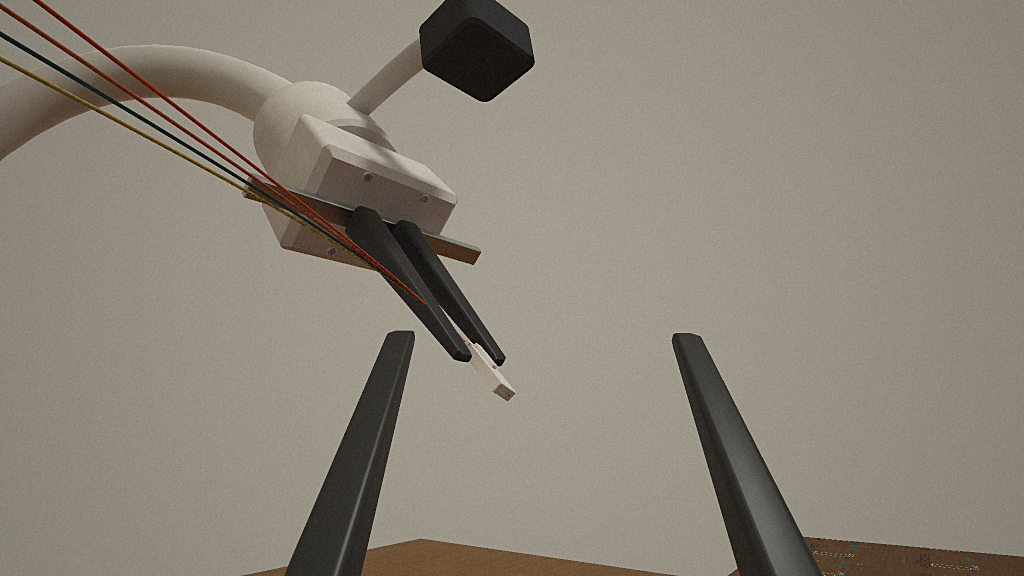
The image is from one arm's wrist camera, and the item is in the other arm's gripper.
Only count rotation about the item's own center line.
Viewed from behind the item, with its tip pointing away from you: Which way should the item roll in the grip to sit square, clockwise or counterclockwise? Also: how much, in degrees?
Clockwise, 20 degrees

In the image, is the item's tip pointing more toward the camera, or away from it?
Toward
